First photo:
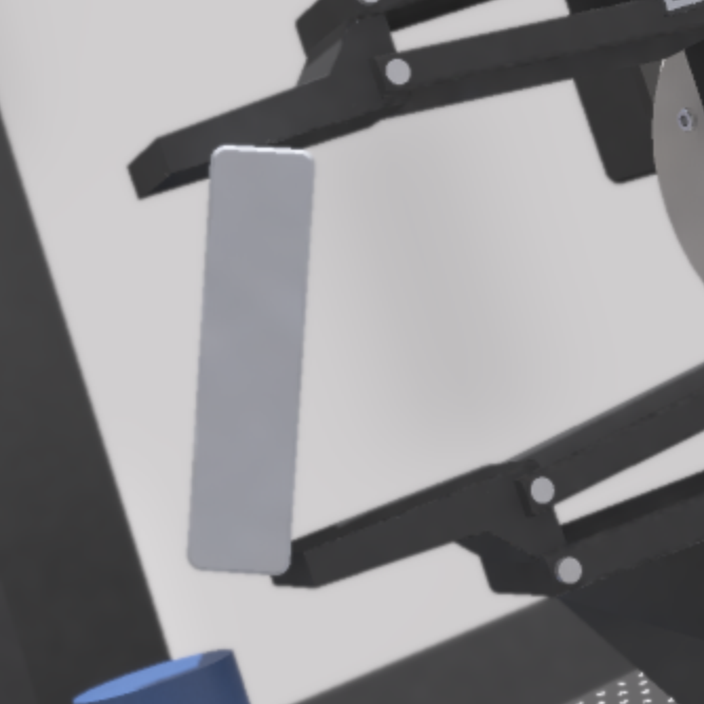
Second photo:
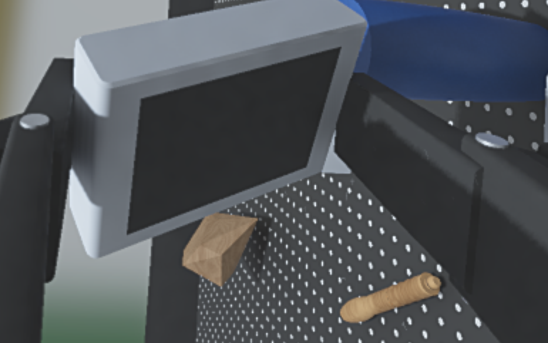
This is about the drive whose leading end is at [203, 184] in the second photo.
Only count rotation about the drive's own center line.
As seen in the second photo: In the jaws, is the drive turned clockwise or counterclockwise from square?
counterclockwise
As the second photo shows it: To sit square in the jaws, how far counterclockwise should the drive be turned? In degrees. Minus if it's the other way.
-23
